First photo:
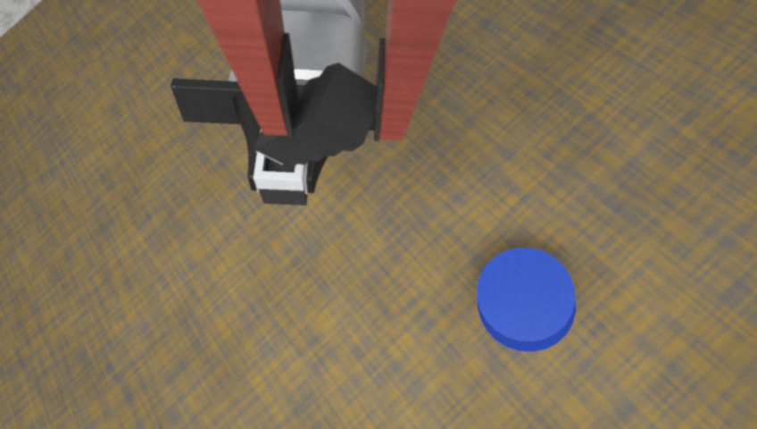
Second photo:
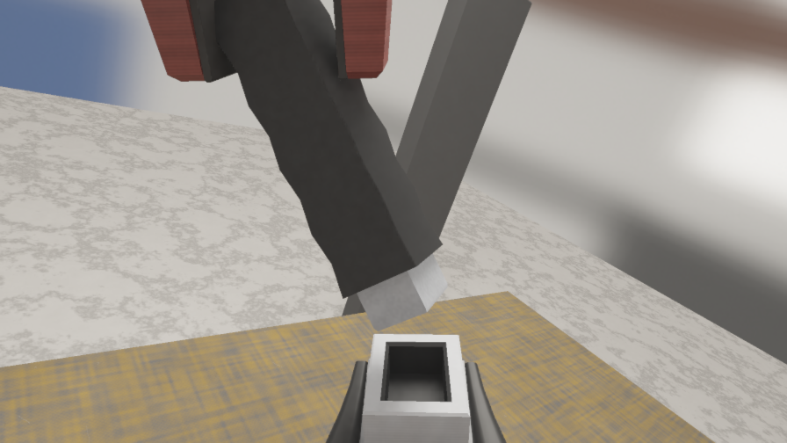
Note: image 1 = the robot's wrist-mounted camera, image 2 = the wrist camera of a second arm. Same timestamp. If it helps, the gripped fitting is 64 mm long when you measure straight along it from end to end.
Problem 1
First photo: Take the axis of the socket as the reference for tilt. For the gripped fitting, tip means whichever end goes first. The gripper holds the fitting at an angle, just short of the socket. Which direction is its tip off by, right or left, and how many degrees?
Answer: Left, 18 degrees
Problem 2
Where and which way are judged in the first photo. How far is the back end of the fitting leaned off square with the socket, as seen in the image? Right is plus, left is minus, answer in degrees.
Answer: 18°
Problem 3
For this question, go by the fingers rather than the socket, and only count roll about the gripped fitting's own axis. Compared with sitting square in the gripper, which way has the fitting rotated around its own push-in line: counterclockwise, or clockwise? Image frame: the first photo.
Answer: It has rotated clockwise, by 20 degrees.
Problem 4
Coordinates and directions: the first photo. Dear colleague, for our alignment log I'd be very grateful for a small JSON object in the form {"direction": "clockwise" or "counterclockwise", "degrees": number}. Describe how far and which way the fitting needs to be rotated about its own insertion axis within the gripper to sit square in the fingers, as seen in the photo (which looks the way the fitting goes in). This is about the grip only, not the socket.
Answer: {"direction": "counterclockwise", "degrees": 20}
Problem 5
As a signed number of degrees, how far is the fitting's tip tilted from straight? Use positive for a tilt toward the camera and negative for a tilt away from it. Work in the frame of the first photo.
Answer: -29°
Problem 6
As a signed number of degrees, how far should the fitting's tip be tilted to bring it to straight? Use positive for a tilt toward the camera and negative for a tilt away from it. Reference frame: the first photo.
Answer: +29°
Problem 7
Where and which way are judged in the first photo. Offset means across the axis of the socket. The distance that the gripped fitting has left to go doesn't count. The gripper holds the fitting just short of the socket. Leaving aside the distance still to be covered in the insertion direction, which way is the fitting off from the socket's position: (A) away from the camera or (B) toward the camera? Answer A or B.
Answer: B
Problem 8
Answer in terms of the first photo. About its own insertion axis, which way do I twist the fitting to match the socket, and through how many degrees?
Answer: Counterclockwise, through 15 degrees.
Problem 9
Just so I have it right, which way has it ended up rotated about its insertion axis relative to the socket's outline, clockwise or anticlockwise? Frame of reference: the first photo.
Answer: Clockwise
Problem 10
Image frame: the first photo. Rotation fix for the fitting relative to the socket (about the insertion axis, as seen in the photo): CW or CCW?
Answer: CCW
